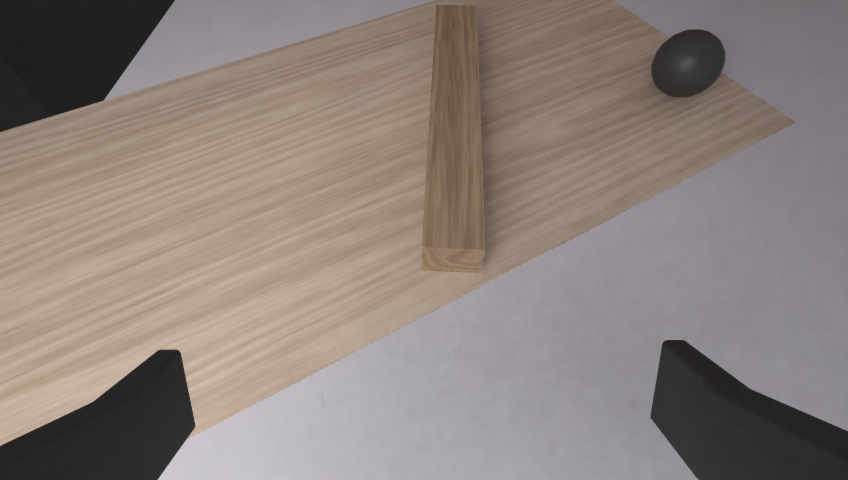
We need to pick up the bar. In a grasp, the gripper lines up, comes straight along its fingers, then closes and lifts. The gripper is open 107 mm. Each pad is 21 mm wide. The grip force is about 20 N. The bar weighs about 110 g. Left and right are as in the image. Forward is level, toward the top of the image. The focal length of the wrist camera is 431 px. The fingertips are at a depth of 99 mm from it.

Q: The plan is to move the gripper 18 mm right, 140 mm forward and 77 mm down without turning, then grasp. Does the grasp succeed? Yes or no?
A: No

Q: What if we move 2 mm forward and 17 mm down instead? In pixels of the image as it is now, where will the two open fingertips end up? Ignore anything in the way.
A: (220, 397) and (625, 389)

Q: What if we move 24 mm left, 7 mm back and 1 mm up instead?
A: (70, 422) and (559, 412)

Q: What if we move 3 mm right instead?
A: (200, 391) and (668, 382)

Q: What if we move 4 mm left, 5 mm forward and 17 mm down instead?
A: (209, 385) and (606, 377)

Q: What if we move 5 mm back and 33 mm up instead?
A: (83, 370) and (757, 357)

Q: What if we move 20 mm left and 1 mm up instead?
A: (97, 389) and (568, 380)
